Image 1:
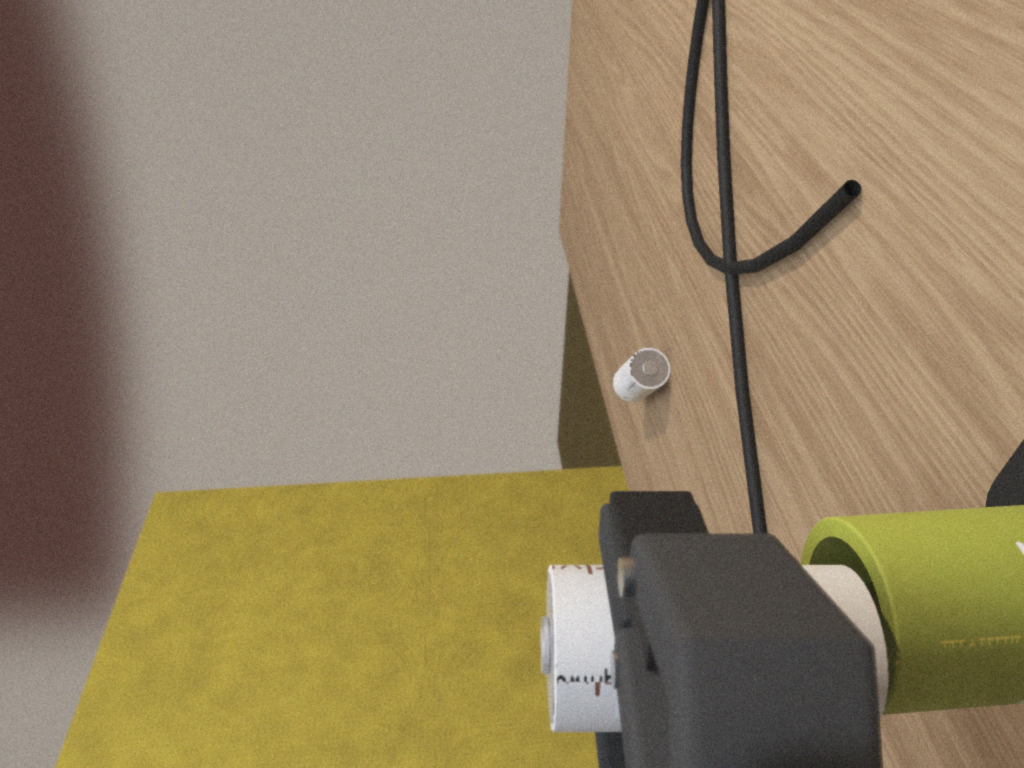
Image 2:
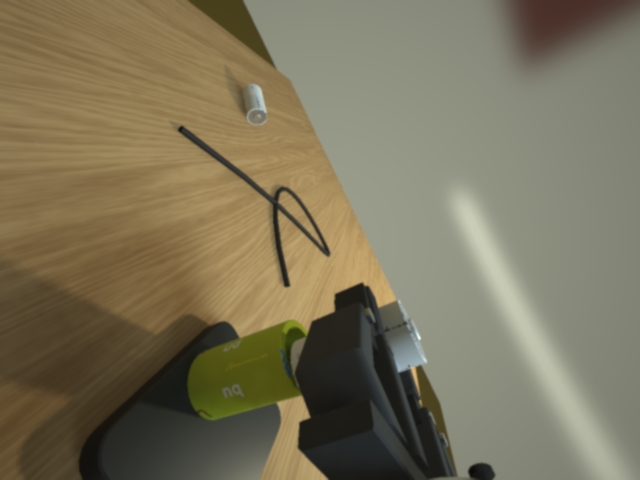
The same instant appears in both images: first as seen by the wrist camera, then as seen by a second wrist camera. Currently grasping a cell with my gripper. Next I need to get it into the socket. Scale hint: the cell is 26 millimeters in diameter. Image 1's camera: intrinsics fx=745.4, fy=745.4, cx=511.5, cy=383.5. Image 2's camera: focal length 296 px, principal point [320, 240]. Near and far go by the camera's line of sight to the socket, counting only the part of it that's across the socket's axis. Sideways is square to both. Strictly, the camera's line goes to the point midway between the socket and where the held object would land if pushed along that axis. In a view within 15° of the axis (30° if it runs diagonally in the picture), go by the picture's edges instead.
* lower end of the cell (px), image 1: [850, 645]
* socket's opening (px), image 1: [842, 612]
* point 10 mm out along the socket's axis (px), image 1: [787, 616]
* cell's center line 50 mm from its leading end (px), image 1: [549, 645]
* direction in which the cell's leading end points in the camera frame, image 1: [1.00, 0.00, 0.00]
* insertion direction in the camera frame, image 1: [1.00, -0.05, 0.07]
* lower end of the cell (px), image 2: [305, 370]
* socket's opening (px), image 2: [300, 354]
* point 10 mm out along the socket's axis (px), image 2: [319, 348]
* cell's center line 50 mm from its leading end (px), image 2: [412, 329]
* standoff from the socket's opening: 3 mm
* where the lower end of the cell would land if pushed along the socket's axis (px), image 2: [299, 371]
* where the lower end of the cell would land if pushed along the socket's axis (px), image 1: [867, 644]

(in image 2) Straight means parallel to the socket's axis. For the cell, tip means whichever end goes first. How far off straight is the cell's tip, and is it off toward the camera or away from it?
4°, toward the camera

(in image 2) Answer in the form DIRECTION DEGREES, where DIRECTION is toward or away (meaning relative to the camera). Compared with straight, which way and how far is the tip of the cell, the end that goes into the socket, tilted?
toward 4

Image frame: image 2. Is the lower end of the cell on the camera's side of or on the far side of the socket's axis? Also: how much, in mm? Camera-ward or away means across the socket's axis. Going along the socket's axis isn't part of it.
camera's side, 5 mm

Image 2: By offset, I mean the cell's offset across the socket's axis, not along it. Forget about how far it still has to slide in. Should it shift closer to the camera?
No

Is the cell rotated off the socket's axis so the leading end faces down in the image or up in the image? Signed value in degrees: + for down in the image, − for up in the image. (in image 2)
3

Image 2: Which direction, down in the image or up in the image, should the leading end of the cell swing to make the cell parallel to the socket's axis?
up

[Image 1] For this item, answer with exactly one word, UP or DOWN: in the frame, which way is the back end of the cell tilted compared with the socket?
UP

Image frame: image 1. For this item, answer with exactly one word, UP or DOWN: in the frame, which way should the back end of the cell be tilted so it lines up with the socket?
DOWN

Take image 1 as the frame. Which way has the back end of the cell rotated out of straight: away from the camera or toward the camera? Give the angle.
Away from the camera, 3°

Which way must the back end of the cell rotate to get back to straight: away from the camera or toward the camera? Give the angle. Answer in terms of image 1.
Toward the camera, 3°
